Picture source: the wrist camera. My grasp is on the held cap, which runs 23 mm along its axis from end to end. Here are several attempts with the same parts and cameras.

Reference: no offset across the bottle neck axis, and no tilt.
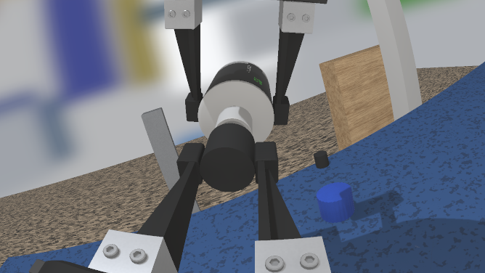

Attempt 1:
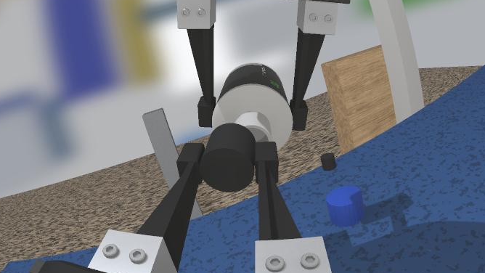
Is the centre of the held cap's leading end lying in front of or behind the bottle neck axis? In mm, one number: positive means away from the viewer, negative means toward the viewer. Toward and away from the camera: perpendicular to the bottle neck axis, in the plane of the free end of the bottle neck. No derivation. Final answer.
1.3

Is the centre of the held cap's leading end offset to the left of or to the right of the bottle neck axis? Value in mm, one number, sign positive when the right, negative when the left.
-9.4

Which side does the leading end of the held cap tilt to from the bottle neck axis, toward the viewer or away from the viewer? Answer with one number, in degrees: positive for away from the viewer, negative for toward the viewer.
-1

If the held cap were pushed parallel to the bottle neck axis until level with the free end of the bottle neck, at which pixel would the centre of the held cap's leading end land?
[232, 143]

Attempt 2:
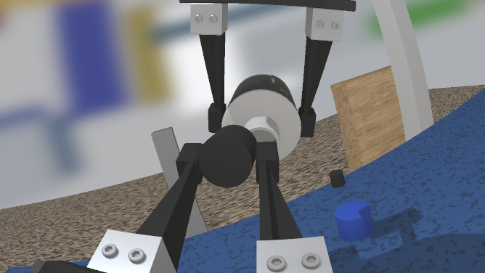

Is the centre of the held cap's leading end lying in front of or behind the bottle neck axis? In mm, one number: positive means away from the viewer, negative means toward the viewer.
2.4

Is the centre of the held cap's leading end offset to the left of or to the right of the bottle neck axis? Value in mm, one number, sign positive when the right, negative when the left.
-12.5

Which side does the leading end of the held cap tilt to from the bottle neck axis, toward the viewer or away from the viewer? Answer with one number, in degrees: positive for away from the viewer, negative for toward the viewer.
8

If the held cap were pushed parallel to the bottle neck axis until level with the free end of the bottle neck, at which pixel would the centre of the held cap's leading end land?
[235, 145]

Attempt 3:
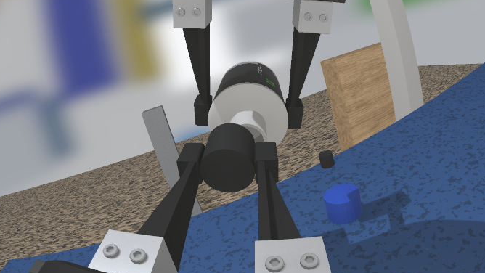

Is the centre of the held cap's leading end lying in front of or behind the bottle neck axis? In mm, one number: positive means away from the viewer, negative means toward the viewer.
1.2

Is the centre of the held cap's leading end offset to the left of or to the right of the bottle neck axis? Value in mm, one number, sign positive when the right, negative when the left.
-7.5

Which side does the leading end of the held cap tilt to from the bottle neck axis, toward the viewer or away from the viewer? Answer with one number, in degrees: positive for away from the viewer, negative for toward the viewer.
-2

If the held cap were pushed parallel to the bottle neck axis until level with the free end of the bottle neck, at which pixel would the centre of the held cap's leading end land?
[231, 141]

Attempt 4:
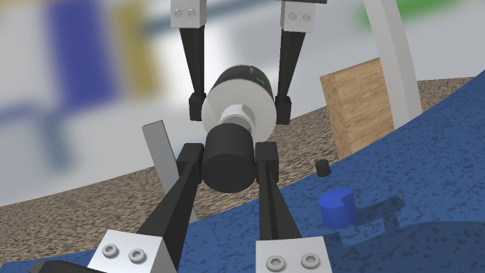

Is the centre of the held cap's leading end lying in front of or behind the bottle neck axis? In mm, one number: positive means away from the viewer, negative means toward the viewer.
1.5

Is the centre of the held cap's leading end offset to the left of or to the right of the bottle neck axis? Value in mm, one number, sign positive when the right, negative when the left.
-2.2

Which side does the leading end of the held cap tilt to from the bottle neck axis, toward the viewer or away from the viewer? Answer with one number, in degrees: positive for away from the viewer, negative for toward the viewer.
-9

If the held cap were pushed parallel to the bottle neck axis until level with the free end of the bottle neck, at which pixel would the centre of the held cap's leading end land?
[231, 132]
